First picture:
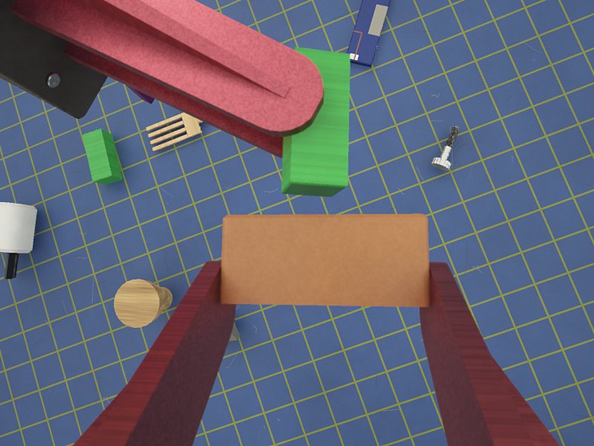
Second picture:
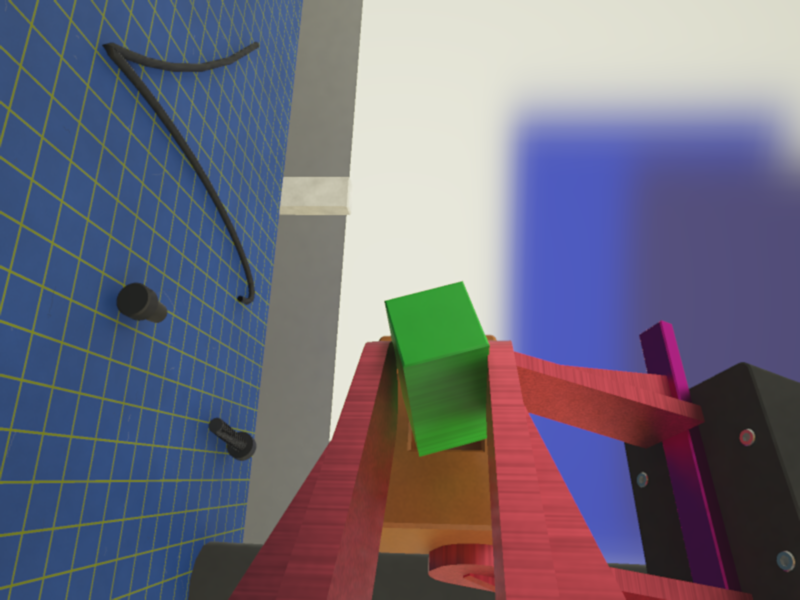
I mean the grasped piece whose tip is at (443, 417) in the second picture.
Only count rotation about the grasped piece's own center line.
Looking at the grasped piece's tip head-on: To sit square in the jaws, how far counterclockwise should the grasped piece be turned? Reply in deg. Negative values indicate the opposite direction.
16.9

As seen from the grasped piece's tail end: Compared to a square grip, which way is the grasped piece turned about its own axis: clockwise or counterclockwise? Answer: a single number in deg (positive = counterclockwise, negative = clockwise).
16.9

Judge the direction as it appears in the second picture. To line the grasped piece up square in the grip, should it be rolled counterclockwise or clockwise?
clockwise
